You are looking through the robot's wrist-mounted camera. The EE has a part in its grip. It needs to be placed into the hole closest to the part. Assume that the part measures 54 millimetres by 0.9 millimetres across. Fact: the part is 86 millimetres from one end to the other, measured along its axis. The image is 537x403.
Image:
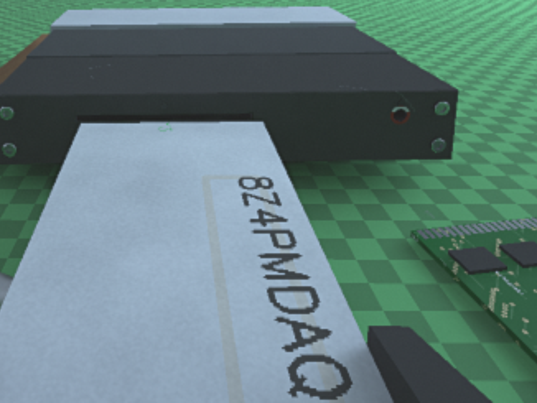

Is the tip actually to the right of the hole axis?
Yes

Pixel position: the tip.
[171, 123]

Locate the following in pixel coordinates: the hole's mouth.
[164, 117]

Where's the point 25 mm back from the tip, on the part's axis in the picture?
[172, 165]

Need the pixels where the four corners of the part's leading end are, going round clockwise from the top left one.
[85, 123], [257, 121], [257, 124], [86, 126]

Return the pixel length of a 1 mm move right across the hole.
3.2

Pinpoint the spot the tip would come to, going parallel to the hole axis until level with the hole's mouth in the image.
[171, 114]

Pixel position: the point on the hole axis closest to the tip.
[164, 127]

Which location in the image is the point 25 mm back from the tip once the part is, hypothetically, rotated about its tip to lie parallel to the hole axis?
[172, 166]
